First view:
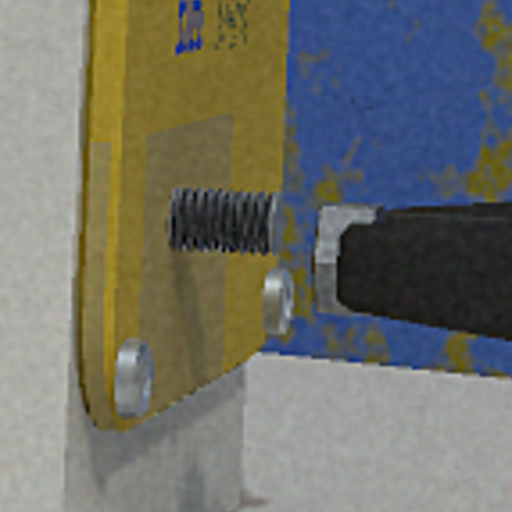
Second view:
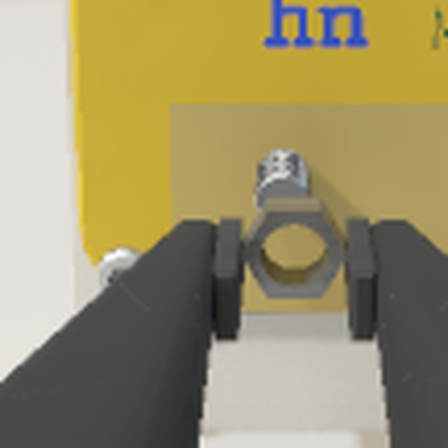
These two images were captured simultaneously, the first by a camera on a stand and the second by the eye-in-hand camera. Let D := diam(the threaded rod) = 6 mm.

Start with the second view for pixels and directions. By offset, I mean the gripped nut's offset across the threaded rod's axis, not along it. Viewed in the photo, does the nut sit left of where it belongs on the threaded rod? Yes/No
No
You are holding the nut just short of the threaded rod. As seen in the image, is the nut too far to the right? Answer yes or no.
Yes
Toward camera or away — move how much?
2.8 mm toward the camera.
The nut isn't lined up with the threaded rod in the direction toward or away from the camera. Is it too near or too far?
Too far
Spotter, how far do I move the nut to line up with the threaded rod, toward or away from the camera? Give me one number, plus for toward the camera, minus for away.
+2.8 mm
